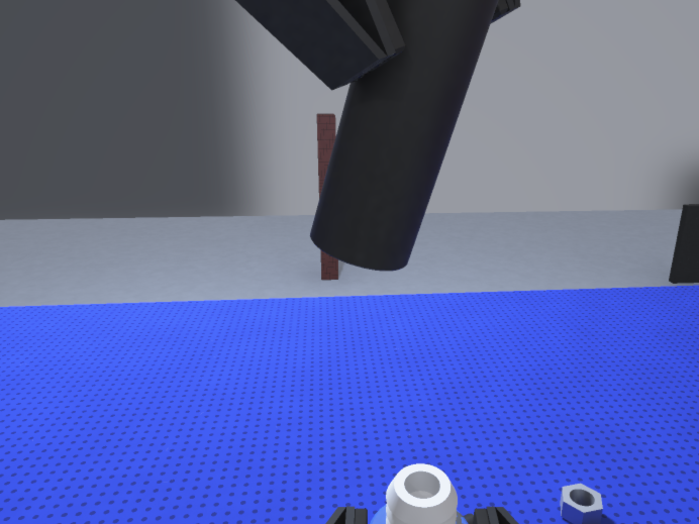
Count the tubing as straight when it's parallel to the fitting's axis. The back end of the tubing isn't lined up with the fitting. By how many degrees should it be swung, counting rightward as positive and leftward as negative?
-17°
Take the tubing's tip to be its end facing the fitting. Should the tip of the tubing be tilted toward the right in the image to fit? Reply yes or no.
yes
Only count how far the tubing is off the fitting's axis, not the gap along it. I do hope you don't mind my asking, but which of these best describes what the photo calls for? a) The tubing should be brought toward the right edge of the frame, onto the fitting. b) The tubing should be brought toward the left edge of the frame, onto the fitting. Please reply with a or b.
a
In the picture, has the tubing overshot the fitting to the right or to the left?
It has overshot to the left.
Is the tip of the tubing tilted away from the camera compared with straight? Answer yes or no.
no
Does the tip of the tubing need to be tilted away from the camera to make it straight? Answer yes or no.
yes
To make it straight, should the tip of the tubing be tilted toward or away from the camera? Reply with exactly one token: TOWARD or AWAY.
AWAY
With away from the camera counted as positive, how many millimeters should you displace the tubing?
-12.8 mm
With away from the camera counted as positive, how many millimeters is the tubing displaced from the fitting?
12.8 mm
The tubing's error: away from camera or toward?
Away from the camera.
